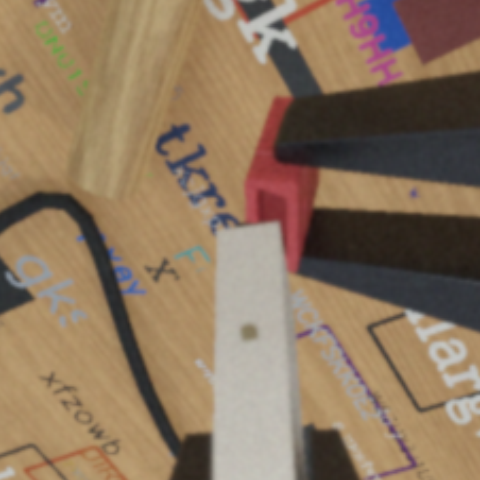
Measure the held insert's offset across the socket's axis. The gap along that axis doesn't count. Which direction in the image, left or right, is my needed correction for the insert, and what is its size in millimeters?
Right, 1.7 mm
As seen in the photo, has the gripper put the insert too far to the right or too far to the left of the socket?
It has put it too far to the left.
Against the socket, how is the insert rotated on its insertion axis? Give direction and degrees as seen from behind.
Anticlockwise 7.5°
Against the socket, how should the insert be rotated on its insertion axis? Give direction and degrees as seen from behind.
Clockwise 7.5°
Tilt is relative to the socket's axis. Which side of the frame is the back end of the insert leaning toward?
Right
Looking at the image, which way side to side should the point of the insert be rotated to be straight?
Right
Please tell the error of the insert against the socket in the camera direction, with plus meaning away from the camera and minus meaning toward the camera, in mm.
-3.2 mm
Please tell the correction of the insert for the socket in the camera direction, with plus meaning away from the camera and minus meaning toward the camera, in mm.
+3.2 mm
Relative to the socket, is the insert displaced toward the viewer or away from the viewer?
Toward the viewer
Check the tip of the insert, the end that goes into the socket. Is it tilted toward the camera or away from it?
Away from it
